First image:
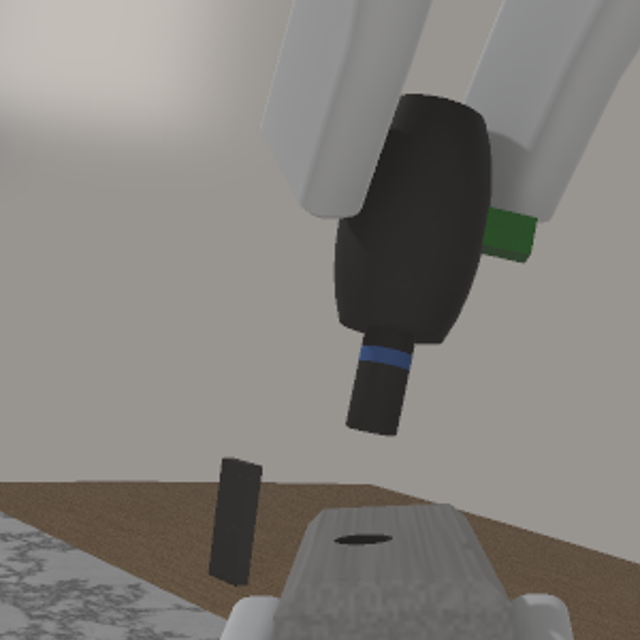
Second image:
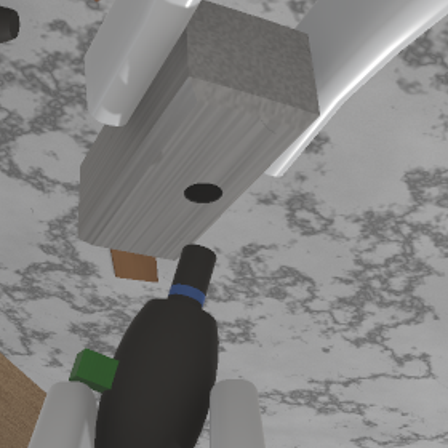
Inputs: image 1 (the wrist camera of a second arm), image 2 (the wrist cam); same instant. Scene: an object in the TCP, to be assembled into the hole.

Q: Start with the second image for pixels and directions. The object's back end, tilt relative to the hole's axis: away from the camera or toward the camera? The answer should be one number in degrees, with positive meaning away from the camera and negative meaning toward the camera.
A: 1
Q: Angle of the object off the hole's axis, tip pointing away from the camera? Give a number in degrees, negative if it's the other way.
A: -1
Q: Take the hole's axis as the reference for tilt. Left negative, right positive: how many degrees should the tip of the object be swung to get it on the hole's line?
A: -16°
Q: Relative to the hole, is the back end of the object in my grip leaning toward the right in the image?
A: No
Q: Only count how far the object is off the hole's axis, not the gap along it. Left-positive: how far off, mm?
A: 0.7 mm
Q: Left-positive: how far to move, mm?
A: -0.7 mm
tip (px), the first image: [370, 431]
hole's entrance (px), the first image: [363, 539]
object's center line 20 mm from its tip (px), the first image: [413, 221]
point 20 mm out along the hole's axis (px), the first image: [352, 322]
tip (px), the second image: [199, 252]
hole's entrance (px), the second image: [203, 193]
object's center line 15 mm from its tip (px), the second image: [169, 355]
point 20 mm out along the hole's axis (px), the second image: [207, 325]
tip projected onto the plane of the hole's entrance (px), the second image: [197, 189]
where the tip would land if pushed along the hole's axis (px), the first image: [375, 540]
